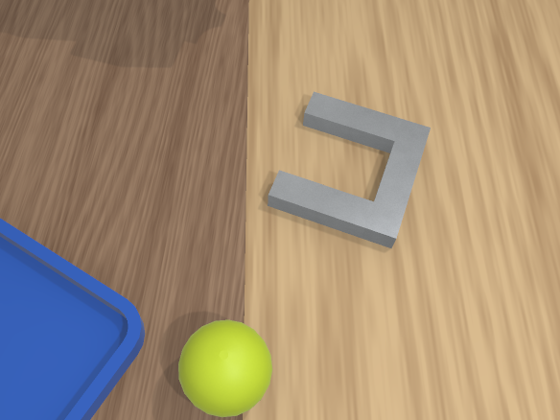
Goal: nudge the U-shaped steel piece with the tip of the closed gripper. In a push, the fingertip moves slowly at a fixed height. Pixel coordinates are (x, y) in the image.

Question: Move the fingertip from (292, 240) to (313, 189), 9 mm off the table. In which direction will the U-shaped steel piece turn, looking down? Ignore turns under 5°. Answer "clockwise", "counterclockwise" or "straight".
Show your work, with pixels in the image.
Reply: In the image, it goes mostly up.
The center of mass is at (361, 169).
The push's line passes left of the center of mass.
Pushing up, left of the center of mass, turns it clockwise.
Answer: clockwise
